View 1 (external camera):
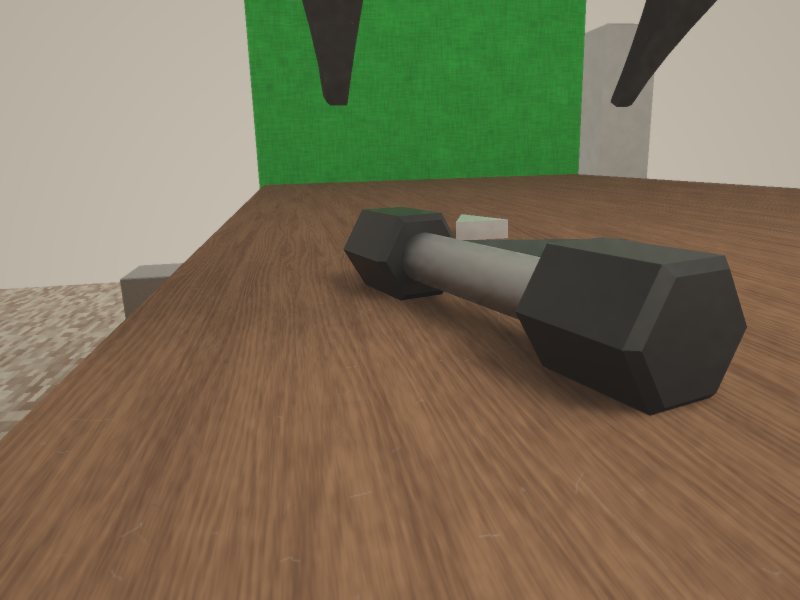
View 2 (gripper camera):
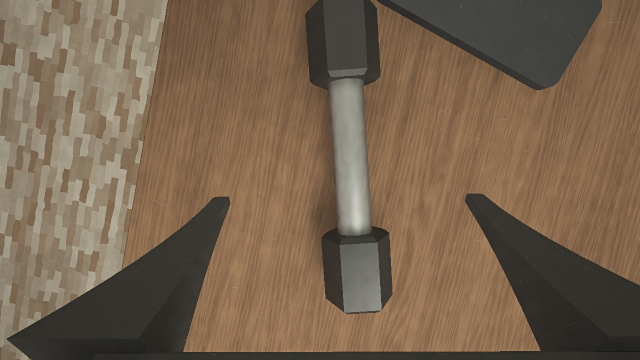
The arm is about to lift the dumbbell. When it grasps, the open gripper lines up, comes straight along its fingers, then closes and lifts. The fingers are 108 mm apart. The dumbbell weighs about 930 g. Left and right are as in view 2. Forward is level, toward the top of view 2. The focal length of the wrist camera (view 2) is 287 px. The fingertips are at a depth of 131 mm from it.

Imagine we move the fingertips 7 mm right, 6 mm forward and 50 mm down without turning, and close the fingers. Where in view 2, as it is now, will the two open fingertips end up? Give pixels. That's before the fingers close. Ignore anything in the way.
(267, 179) and (439, 177)

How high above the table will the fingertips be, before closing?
36 mm

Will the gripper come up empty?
Yes.
